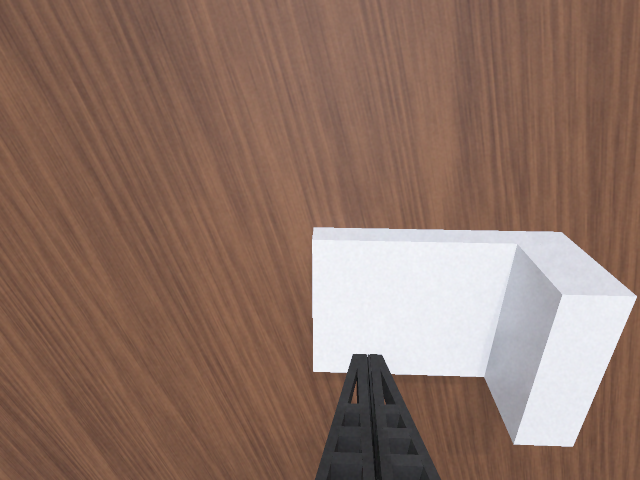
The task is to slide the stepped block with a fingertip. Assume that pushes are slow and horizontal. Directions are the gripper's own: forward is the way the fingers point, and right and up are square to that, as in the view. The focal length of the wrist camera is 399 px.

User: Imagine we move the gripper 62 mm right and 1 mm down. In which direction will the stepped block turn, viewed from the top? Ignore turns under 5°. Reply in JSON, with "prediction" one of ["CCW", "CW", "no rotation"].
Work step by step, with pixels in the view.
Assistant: The push goes from [366, 359] to [578, 367].
In the view, it goes mostly right.
The center of mass is at [470, 320]. Projected to the push's height, it's at [491, 362].
The push's line passes through the center of mass.
Pushing right, through the center of mass, slides it with almost no turn.
Answer: {"prediction": "no rotation"}
